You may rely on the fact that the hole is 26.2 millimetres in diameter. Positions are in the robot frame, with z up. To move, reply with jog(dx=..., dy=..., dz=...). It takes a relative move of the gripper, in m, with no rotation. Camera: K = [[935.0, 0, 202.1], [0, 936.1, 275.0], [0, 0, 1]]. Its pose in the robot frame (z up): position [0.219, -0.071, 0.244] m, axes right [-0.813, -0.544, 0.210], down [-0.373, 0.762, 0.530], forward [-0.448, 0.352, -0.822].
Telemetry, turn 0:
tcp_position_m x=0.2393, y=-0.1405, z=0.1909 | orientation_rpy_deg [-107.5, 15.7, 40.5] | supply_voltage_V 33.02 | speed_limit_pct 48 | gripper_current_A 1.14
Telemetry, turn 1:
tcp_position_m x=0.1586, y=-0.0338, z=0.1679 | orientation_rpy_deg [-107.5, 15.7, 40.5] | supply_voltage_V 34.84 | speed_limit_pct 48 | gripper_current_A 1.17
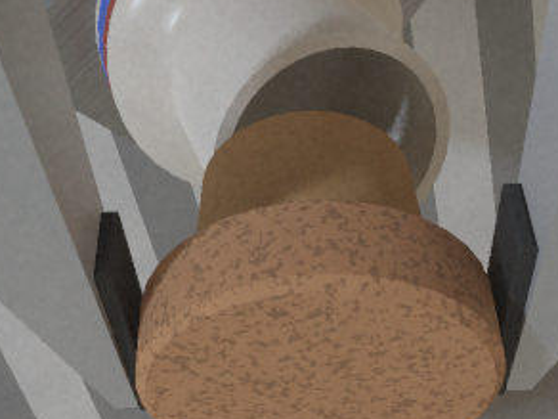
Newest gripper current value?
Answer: 1.17 A
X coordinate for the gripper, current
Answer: 0.1586
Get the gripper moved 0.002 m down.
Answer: jog(dx=0.0000, dy=0.0000, dz=-0.0020)
